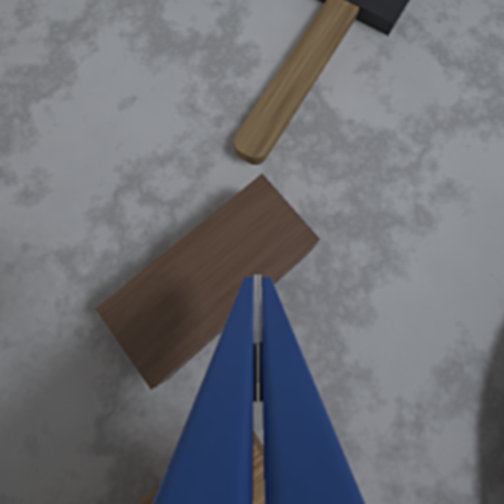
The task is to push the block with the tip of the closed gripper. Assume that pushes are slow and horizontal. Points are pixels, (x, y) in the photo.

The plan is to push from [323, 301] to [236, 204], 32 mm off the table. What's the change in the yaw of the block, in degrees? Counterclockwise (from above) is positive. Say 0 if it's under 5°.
41
